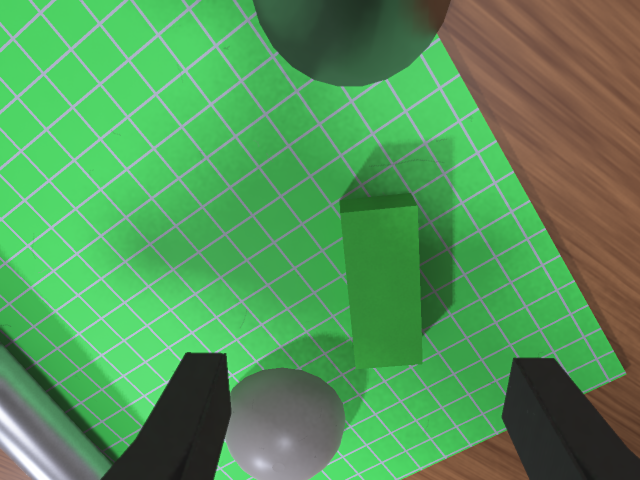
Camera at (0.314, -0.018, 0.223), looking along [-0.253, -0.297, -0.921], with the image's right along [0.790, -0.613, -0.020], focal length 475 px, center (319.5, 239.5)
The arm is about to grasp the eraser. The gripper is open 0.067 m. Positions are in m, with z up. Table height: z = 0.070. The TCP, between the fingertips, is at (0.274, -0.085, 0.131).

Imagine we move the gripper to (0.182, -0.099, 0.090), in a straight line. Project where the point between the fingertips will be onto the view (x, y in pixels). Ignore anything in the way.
(184, 455)

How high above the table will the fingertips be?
0.020 m

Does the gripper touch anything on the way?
Yes
